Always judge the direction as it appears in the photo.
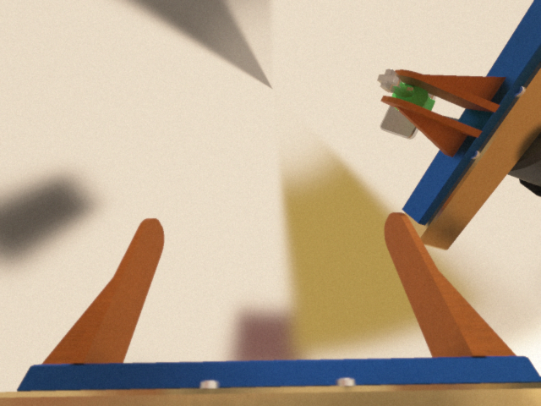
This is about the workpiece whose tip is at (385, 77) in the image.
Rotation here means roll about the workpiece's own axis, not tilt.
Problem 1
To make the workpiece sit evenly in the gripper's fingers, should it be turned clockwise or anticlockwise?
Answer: clockwise
